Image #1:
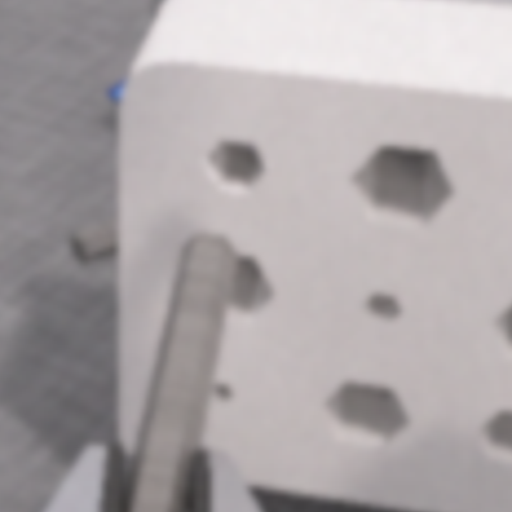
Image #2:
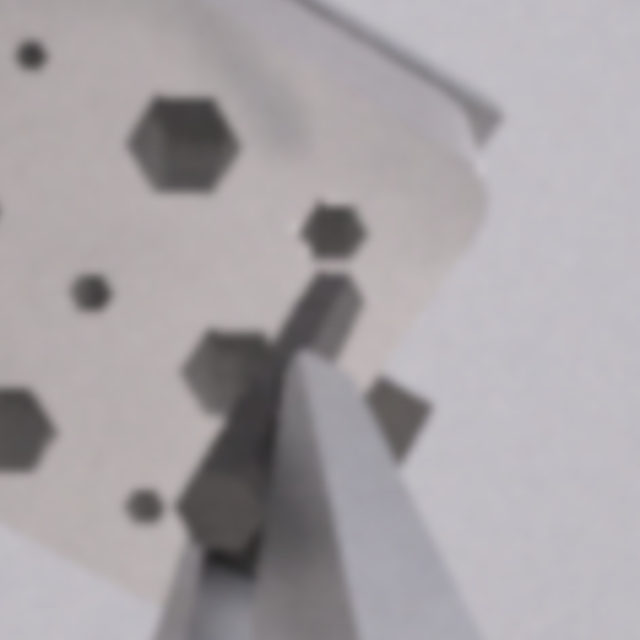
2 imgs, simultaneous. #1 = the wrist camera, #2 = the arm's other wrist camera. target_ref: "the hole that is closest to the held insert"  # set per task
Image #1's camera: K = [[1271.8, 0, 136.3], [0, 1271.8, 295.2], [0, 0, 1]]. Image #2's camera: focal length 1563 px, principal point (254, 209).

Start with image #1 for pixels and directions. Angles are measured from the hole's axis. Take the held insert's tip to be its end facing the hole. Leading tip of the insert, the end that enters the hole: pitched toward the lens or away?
Toward the lens
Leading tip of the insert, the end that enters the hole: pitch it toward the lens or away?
Away
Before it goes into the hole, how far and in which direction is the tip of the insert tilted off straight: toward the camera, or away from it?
10° toward the camera
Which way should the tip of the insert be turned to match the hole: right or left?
Right
